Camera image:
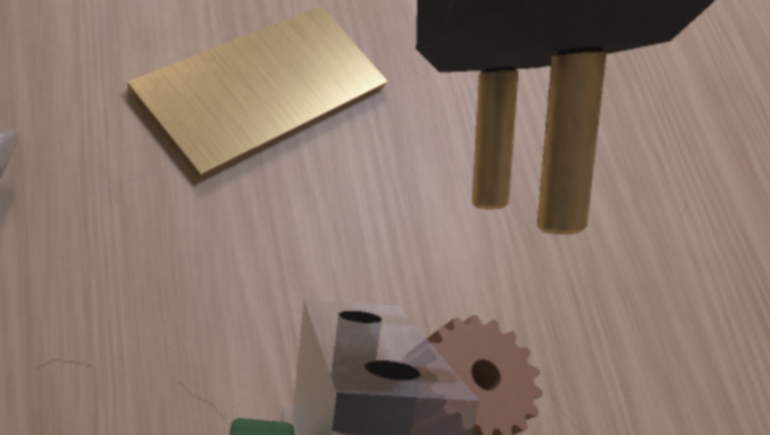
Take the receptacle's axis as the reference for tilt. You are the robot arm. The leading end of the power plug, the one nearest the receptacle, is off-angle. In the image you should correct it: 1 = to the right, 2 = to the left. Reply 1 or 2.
2
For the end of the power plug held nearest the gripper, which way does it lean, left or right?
left
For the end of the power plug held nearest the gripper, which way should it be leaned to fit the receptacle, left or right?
right
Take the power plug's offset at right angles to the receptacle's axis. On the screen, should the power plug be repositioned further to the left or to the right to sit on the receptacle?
It should be repositioned further to the left.
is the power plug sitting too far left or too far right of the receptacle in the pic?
too far right
